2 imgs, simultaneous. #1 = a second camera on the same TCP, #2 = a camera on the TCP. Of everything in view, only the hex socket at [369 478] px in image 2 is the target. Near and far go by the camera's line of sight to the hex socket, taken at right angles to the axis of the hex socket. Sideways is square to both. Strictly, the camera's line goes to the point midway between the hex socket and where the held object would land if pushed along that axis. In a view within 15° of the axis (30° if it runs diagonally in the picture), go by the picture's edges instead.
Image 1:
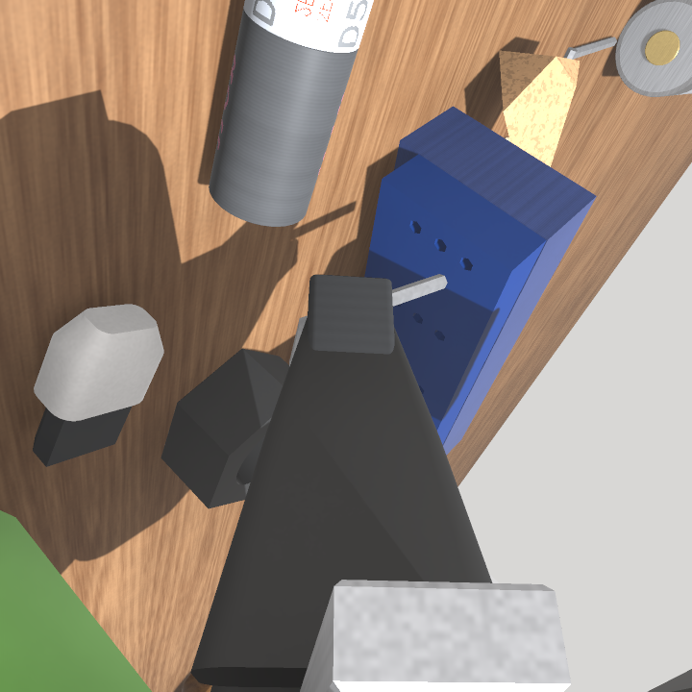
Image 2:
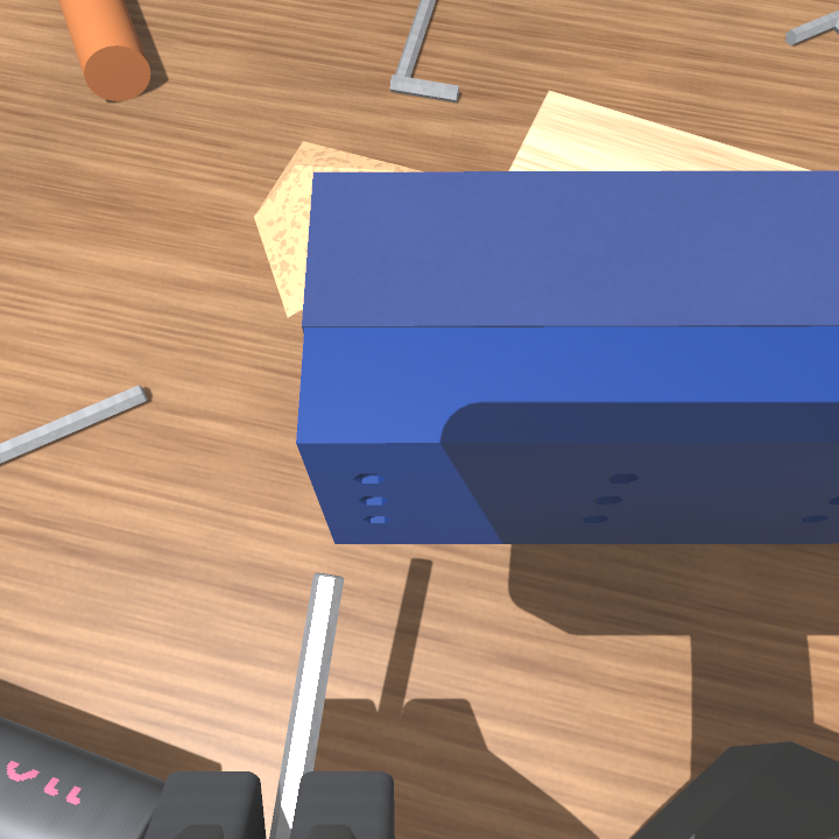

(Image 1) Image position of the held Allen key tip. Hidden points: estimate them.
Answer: x=442, y=280
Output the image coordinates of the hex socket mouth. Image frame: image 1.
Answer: x=466, y=264
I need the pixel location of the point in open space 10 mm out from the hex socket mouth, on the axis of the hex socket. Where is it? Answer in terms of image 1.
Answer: x=440, y=286
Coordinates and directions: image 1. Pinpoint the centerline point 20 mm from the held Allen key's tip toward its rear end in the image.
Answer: x=370, y=305
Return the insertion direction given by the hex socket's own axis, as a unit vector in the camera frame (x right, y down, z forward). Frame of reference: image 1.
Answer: [0.69, -0.56, 0.45]
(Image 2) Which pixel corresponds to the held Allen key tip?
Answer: x=329, y=574
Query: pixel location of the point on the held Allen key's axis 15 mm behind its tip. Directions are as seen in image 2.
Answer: x=305, y=716
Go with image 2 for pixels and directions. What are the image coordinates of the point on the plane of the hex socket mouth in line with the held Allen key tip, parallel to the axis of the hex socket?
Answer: x=334, y=476
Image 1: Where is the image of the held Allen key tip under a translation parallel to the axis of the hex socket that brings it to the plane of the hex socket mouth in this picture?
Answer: x=473, y=255
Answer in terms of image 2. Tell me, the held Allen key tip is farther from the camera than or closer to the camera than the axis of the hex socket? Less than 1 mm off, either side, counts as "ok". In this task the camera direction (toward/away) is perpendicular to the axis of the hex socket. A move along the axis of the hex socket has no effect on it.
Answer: ok
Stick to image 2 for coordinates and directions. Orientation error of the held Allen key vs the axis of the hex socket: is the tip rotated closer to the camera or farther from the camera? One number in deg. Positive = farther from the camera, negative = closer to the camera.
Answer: -15
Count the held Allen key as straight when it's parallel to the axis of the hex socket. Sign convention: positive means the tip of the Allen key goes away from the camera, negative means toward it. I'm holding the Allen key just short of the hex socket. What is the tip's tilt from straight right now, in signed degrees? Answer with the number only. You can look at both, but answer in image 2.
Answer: -15
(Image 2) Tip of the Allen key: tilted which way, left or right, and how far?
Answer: 7° to the right
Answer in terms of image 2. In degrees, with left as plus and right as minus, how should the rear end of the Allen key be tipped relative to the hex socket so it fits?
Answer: -7°
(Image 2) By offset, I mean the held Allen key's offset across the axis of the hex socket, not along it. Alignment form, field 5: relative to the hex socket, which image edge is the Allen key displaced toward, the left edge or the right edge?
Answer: Left edge
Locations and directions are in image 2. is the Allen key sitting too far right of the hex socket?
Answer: no
